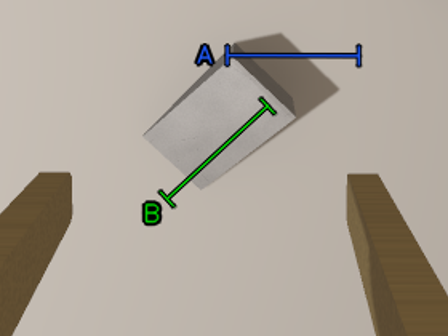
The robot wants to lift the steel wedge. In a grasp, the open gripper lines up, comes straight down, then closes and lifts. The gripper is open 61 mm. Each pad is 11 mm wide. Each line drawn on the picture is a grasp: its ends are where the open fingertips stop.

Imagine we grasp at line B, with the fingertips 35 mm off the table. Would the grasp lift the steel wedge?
No
